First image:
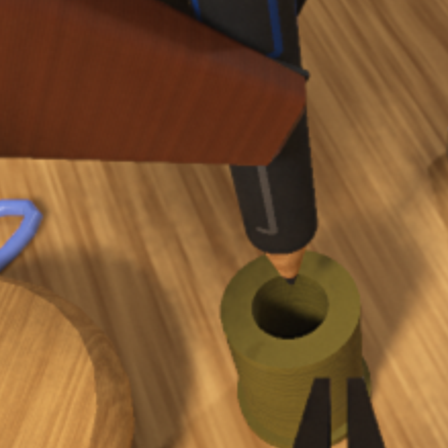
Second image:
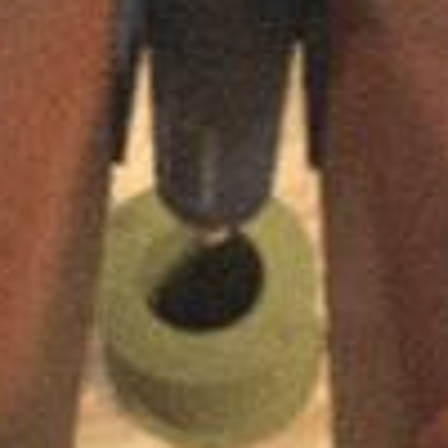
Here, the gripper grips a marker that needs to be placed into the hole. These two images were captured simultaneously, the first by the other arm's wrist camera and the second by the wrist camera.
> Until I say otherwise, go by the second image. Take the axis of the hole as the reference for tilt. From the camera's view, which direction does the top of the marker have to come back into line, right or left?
Left

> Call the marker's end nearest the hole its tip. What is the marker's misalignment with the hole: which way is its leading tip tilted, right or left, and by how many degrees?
Left, 3 degrees

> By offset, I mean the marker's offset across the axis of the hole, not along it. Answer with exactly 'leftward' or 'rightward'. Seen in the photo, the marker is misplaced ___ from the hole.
rightward

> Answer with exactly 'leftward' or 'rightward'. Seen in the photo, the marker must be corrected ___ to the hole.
leftward

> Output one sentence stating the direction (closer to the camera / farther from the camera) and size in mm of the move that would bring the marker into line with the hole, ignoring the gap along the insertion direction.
Move it 1 mm closer to the camera.
